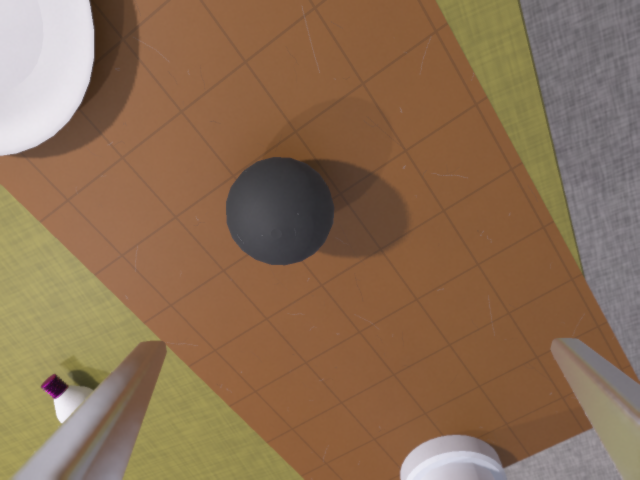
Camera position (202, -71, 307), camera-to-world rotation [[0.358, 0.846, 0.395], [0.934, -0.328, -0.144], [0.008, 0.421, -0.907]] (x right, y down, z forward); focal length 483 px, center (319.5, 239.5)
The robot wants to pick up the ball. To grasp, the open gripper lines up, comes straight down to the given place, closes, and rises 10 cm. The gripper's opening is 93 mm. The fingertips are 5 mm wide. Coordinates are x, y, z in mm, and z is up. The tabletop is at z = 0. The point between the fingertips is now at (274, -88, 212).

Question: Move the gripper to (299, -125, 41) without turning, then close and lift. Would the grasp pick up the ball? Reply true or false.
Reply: true
